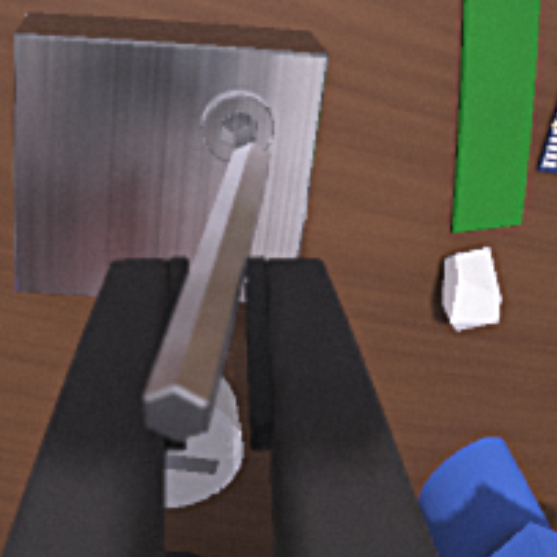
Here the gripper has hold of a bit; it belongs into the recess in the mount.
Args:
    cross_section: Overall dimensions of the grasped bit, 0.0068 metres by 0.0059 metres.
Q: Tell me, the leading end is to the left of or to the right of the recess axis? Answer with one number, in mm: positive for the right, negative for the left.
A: 0.6
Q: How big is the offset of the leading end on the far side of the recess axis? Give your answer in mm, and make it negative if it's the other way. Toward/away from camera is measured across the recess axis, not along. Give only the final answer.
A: -0.3
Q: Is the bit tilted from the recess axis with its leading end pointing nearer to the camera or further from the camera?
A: Further
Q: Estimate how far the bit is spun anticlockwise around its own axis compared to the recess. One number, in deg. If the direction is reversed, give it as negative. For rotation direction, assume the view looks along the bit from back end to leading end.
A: 6
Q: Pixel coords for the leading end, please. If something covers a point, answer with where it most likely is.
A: (251, 160)
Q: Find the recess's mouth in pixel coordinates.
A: (238, 130)
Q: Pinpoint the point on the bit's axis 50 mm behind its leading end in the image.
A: (203, 324)
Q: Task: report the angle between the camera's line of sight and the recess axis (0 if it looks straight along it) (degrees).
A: 22 deg
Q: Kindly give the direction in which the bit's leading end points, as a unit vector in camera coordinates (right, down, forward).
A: [0.14, -0.32, 0.94]
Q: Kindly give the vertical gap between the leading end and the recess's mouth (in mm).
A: 15.3 mm
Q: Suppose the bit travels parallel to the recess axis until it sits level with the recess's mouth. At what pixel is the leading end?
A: (241, 127)
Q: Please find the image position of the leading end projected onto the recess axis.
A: (248, 163)
